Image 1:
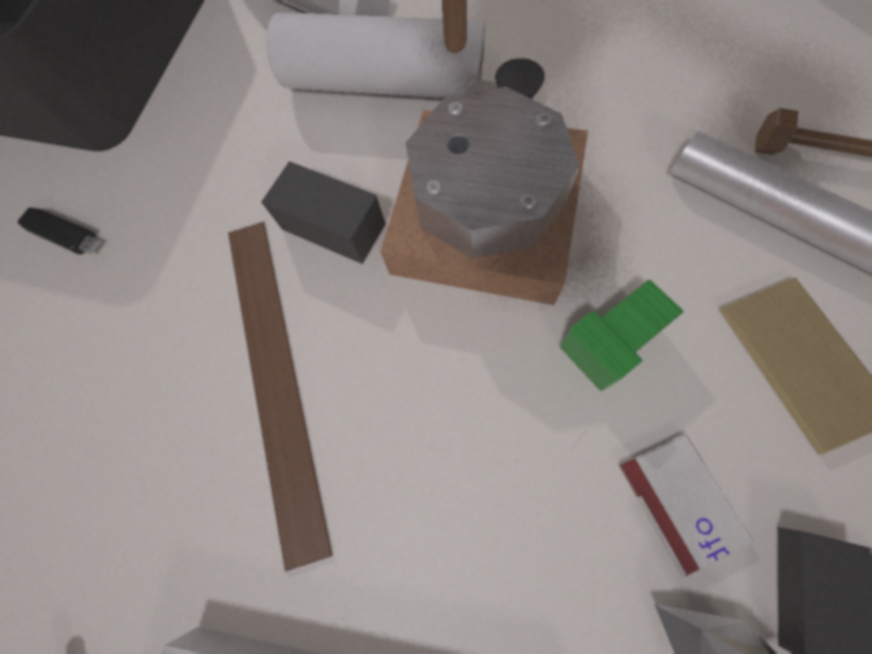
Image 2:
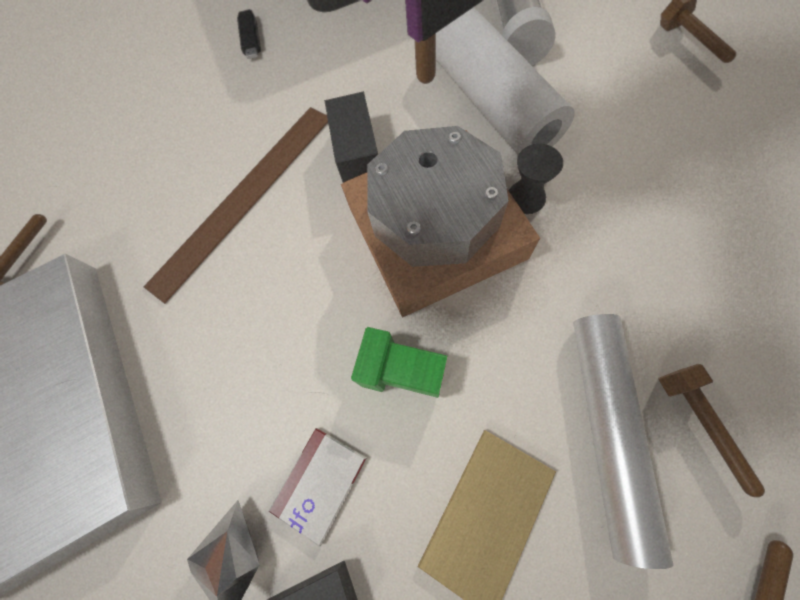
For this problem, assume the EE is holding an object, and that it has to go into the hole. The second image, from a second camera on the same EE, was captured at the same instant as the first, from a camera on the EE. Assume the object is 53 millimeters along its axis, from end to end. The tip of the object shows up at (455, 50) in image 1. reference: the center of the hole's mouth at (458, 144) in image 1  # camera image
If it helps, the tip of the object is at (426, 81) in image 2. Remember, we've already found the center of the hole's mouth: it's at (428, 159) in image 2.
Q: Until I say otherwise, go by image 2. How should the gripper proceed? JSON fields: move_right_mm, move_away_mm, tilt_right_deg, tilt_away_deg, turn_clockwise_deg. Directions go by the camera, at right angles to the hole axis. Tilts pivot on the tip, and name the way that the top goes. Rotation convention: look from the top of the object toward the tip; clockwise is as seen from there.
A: {"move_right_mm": 0.1, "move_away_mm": 0.1, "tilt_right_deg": 0, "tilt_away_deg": 0, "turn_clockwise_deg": 0}
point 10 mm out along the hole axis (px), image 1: (457, 125)
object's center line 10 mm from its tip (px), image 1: (454, 18)
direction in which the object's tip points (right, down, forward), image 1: [0.08, 0.34, 0.94]
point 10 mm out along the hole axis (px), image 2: (427, 143)
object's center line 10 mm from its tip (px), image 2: (425, 54)
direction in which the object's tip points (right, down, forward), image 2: [0.08, 0.33, 0.94]
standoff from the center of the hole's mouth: 41.1 mm
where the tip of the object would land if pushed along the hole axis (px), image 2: (428, 159)
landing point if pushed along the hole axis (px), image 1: (458, 144)
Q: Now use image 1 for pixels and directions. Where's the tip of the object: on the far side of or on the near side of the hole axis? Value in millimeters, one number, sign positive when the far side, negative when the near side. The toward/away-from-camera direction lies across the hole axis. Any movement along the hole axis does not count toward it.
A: -0.1
